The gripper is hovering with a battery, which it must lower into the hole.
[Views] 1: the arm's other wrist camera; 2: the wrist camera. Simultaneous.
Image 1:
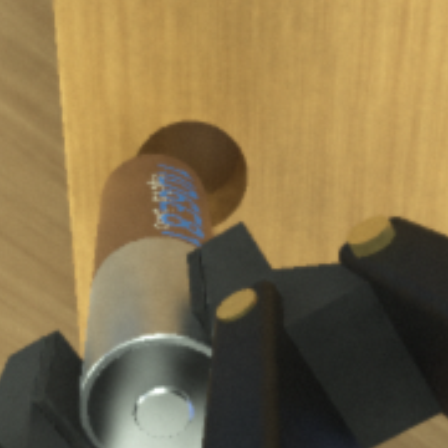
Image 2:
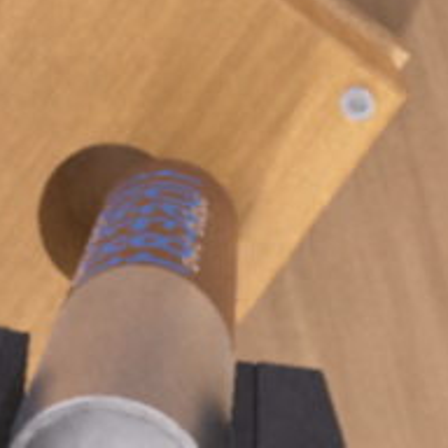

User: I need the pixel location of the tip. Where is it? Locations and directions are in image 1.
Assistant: [153, 204]
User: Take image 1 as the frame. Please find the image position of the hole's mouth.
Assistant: [190, 178]
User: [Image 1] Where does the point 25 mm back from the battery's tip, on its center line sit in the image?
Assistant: [156, 257]
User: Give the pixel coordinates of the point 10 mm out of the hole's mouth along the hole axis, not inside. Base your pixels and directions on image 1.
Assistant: [192, 194]
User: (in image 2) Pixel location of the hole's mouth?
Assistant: [112, 219]
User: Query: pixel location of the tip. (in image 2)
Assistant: [169, 230]
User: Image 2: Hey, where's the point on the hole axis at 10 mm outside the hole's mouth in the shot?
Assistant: [103, 247]
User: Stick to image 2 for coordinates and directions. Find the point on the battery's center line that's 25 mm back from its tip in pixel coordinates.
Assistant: [153, 301]
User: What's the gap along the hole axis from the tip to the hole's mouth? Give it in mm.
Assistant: 1.8 mm
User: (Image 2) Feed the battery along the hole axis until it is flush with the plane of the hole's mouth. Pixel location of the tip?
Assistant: [170, 225]
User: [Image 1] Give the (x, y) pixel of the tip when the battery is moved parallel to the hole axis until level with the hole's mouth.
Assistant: [153, 201]
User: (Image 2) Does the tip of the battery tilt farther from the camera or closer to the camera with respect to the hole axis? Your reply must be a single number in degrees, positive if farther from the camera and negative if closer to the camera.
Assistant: 2
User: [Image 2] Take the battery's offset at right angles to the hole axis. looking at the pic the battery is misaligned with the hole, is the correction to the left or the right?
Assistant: to the left
